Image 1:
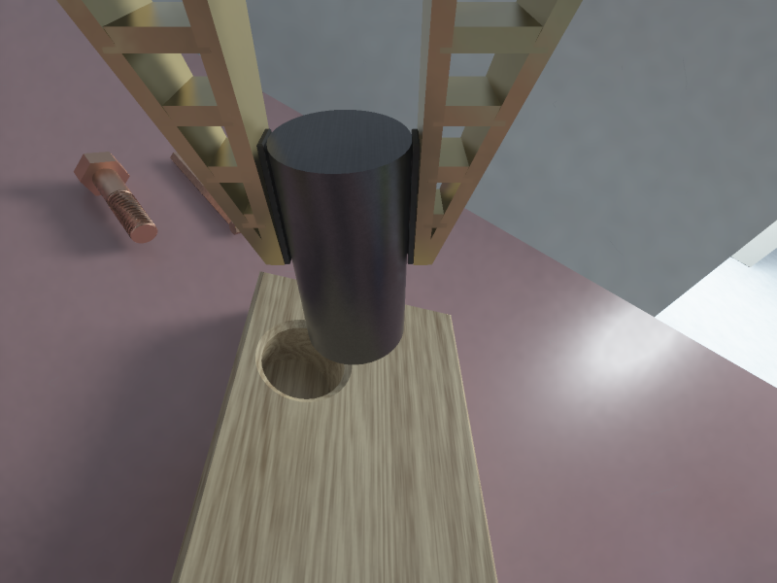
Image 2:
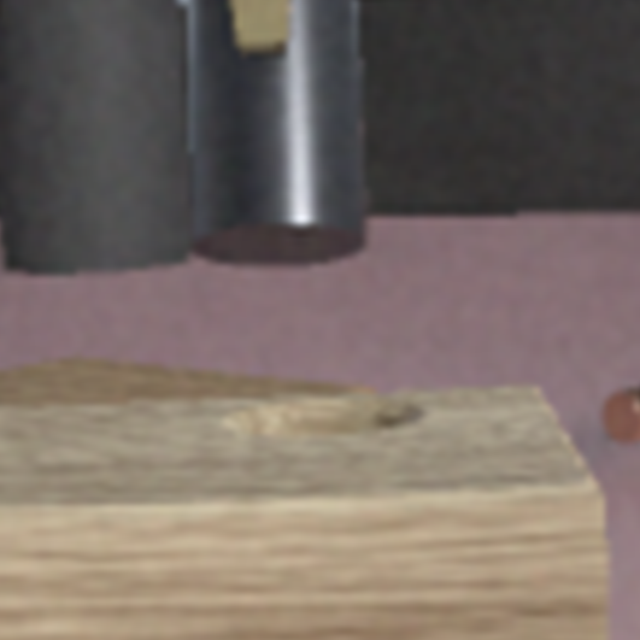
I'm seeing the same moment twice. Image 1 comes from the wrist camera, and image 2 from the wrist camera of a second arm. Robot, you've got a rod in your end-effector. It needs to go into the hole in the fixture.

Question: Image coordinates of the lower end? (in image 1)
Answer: [356, 324]

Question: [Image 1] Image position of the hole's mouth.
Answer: [305, 357]

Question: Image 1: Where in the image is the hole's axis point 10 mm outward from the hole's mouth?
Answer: [312, 338]

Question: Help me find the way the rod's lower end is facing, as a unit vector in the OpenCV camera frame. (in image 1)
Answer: [0.00, 0.71, 0.71]

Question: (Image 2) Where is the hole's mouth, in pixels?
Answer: [324, 416]

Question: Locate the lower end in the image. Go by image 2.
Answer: [279, 246]

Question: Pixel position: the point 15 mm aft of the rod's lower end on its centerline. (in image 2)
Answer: [276, 144]

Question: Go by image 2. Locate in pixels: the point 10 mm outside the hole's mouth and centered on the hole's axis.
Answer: [321, 349]

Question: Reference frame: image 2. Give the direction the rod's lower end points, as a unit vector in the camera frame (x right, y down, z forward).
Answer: [0.00, 0.95, -0.31]

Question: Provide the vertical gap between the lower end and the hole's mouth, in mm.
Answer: 26.1

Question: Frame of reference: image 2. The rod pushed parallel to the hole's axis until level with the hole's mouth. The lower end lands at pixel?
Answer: [287, 429]

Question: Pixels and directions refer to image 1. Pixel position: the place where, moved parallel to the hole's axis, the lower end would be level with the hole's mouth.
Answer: [331, 377]

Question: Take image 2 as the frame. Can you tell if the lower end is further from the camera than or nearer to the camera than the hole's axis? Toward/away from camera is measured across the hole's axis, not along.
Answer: nearer

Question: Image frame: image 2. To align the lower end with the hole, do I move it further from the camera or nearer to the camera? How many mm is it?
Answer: 8.4 mm further

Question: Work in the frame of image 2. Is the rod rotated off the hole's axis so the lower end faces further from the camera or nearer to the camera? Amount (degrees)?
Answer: 20° nearer

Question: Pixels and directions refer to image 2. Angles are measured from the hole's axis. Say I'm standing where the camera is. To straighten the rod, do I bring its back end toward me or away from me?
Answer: Toward
